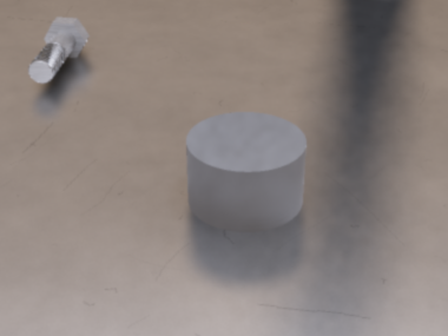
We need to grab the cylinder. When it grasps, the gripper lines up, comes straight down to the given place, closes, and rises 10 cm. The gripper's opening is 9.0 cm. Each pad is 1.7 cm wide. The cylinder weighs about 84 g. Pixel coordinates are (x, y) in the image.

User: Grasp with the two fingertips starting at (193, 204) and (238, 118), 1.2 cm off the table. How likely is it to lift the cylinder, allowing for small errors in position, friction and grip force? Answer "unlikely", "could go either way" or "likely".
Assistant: could go either way
